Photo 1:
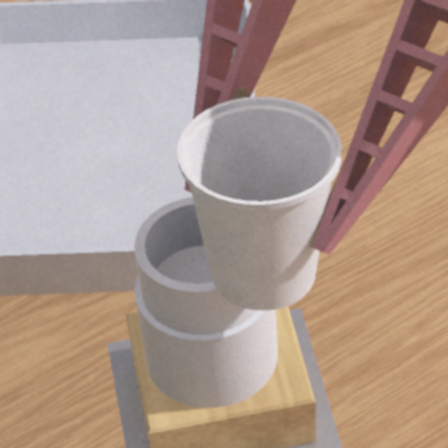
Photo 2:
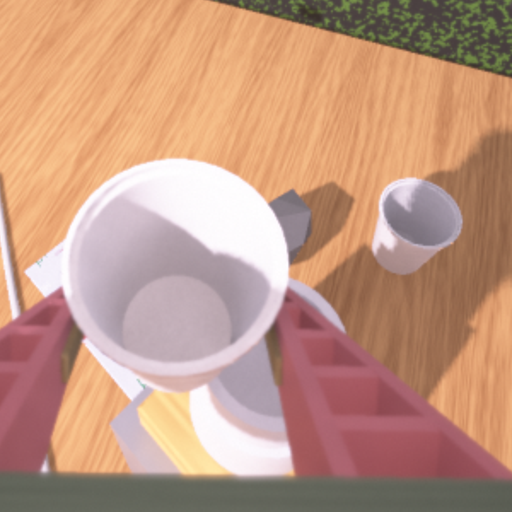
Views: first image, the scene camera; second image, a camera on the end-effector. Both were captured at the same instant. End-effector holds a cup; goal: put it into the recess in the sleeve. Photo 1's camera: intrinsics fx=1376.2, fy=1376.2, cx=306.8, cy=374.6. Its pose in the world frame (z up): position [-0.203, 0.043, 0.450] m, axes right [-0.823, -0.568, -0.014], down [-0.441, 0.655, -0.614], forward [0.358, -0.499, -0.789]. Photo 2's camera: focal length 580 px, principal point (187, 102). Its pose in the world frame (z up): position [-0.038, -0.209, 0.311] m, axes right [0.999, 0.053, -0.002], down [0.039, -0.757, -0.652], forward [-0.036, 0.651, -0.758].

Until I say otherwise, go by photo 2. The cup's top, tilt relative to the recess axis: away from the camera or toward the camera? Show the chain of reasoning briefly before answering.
If it were straight, the cup would be seen about 19° from end-on
It's seen about 17° from end-on
Its top leans 19 - 17 = 2° toward the camera, so its tip points away from the camera
Final answer: toward
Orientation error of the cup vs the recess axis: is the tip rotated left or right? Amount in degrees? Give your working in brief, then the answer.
Tip at (176, 329)
30 mm back along its center line: (175, 284)
If it were straight, that would be at (174, 277)
The difference has a component of 2.7 px right
At about 4.86 px/mm, that's 2.7 / 4.86 = 0.6 mm
Its top leans asin(0.6 / 30) = 1° that way, so its tip points left
Final answer: 1 deg left
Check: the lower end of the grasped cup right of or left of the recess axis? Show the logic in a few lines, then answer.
Tip at (176, 329), recess at (273, 346)
Gap along the axis ≈ 3.3 mm
Pushed straight in, it lands at (177, 334)
Its miss has a component of 97.6 px left
Scale that way ≈ 4.07 px/mm
Offset = 97.6 / 4.07 = 24.0 mm
Final answer: left
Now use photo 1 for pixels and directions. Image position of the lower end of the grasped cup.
(263, 273)
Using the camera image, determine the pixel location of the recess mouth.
(199, 242)
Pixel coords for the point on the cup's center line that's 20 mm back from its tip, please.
(261, 220)
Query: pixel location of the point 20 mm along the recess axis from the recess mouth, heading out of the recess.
(194, 192)
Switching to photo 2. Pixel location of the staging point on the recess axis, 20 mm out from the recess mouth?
(283, 316)
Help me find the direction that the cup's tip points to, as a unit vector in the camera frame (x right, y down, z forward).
[-0.01, 0.62, 0.79]
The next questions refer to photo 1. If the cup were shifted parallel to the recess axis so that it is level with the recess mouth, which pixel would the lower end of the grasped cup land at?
(264, 281)
